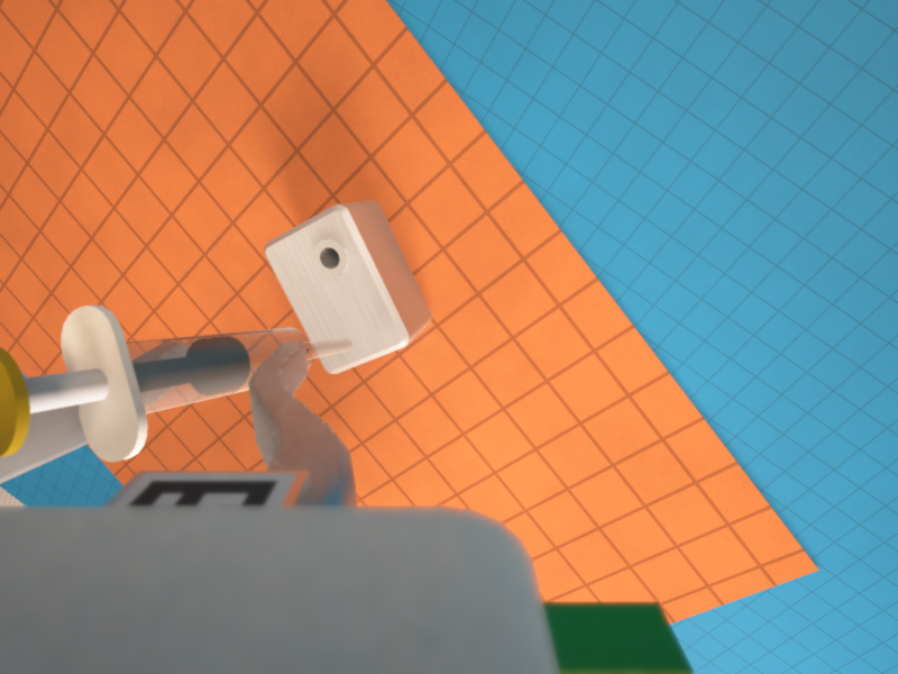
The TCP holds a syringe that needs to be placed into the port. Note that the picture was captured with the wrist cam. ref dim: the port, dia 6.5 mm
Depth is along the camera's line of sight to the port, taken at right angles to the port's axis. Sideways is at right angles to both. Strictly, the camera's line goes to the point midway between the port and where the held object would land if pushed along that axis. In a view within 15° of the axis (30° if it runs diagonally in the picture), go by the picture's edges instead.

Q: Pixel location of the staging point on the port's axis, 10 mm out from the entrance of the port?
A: (313, 263)

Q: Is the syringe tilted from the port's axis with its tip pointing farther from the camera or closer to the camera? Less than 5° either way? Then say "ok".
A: ok

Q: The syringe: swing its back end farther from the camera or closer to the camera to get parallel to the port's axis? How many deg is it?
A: 2° closer

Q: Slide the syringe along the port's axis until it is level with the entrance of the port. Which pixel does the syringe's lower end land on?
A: (364, 332)

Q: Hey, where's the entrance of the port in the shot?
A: (329, 258)

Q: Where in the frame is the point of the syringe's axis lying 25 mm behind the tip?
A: (287, 354)

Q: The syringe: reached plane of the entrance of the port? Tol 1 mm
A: no

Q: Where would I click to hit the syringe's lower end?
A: (346, 344)

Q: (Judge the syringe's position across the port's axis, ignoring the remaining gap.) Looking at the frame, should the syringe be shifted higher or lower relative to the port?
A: Higher

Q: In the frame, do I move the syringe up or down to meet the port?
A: up

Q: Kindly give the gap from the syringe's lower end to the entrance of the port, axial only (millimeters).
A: 12

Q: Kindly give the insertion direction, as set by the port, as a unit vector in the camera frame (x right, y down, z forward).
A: [0.26, -0.30, 0.92]

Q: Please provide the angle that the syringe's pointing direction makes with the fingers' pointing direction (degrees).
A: 26

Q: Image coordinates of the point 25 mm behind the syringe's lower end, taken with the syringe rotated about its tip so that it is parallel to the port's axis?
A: (301, 376)

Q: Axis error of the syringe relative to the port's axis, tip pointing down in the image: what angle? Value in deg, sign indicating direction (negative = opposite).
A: +15

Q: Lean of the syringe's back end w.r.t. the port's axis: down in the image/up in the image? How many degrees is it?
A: 15° up
